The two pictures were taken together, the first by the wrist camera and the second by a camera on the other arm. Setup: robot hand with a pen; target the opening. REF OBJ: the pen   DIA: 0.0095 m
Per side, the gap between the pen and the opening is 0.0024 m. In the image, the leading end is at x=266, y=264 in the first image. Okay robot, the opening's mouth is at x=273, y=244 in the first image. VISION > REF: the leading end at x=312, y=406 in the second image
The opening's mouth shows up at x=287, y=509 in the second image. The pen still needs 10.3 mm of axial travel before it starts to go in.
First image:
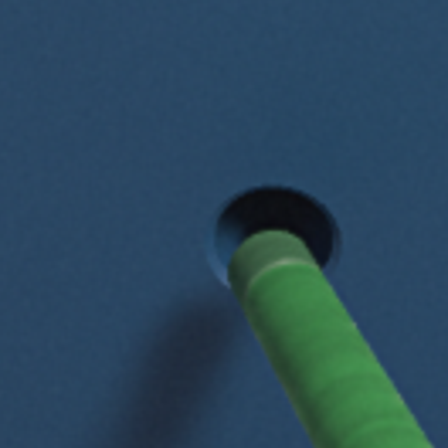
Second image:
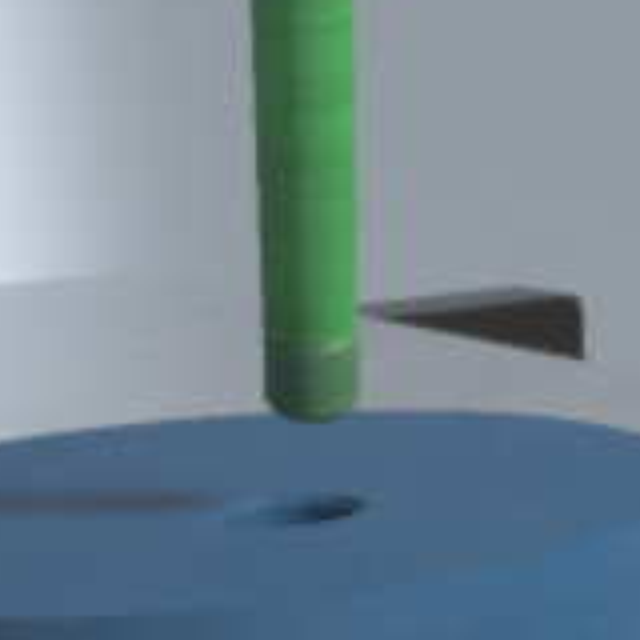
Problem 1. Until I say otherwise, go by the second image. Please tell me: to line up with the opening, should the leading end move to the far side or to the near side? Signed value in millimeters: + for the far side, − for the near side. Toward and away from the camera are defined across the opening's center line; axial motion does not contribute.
-0.4
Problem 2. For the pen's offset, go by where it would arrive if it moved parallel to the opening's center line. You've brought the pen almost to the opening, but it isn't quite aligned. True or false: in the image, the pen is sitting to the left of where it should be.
False
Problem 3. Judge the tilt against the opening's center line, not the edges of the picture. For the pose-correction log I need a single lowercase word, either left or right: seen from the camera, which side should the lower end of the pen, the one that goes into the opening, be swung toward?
right
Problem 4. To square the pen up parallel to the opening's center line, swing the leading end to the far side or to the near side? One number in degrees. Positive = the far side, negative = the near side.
-17
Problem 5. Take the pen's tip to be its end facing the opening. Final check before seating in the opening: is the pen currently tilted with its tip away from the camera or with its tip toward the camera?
It is tilted with its tip 17° away from the camera.
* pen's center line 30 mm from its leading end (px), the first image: x=347, y=405
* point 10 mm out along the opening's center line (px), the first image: x=270, y=289
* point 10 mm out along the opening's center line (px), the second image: x=278, y=412
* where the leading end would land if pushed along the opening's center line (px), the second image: x=320, y=506
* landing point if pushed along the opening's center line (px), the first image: x=270, y=219
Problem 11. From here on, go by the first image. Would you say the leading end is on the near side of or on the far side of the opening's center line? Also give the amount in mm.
near side, 3.4 mm
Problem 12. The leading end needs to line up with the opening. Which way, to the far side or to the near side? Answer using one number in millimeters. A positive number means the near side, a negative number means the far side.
-3.4
